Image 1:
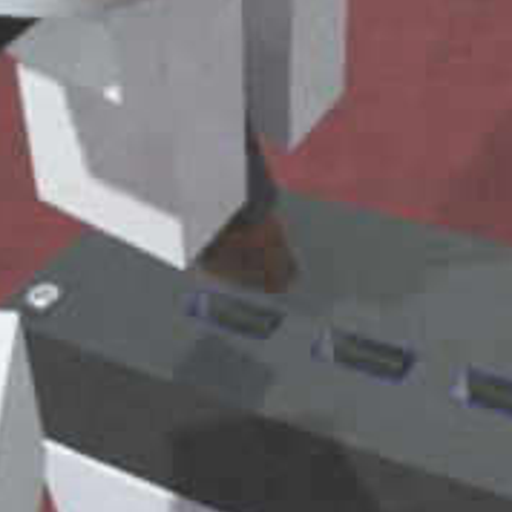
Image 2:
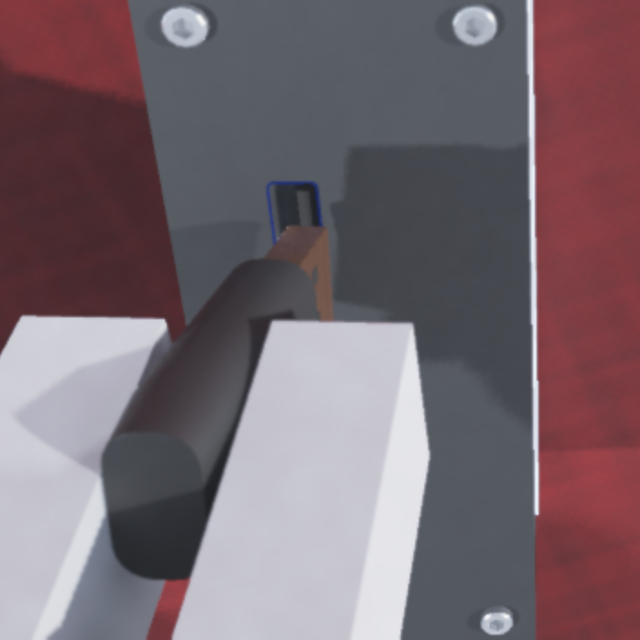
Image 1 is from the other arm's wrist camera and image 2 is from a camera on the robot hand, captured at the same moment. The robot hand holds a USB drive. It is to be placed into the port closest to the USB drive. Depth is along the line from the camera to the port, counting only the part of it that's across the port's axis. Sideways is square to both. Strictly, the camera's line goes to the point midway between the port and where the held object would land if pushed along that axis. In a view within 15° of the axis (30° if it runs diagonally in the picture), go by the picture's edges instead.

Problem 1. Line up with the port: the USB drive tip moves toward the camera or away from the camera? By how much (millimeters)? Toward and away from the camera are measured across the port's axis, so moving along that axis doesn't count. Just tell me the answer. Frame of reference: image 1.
0 mm
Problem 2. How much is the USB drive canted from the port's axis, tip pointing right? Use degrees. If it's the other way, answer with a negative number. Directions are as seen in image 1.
+11
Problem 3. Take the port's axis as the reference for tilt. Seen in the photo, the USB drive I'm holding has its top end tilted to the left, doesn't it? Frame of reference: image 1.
Yes
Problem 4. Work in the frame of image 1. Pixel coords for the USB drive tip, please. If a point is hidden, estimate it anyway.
(253, 277)
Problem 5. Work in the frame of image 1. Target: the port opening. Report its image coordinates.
(235, 314)
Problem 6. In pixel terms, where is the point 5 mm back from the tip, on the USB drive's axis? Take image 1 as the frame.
(240, 248)
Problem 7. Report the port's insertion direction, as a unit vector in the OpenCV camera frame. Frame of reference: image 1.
[0.11, 0.86, 0.49]
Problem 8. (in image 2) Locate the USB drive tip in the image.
(311, 274)
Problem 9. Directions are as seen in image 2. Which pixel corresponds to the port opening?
(297, 230)
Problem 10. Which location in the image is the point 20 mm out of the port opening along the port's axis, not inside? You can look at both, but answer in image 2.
(261, 340)
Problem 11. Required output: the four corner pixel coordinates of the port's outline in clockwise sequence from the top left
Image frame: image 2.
(268, 184), (315, 183), (325, 275), (280, 276)
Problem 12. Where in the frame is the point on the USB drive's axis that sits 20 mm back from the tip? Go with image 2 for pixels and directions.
(248, 368)
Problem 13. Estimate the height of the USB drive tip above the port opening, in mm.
5
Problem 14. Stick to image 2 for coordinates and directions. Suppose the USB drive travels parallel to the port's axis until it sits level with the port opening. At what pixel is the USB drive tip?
(319, 247)
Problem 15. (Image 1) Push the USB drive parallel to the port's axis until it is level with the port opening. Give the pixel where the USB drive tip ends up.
(259, 309)
